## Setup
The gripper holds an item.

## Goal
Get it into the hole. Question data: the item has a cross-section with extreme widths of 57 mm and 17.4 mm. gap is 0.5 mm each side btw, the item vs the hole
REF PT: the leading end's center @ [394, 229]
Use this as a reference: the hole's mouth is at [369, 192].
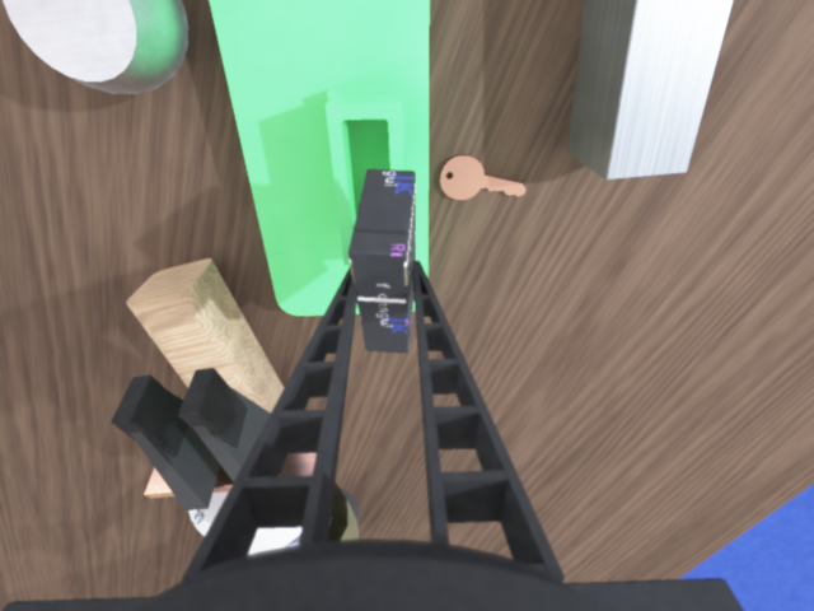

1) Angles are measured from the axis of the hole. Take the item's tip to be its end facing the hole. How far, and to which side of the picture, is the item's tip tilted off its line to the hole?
4° to the right

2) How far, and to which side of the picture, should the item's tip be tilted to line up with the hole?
4° to the left
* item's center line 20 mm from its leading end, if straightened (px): [394, 250]

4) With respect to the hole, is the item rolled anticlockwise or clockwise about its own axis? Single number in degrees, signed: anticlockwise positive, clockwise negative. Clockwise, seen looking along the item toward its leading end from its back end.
-1
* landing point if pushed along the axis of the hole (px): [394, 212]
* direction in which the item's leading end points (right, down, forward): [0.08, -0.80, 0.59]
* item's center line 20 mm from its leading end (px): [389, 266]
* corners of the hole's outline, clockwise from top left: [341, 119], [388, 118], [394, 253], [354, 254]

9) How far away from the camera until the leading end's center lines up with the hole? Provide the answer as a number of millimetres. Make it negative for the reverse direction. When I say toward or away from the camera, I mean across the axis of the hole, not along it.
-8

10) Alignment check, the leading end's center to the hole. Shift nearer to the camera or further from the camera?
nearer
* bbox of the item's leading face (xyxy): [368, 169, 414, 275]

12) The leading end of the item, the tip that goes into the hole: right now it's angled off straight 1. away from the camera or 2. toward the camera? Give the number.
2
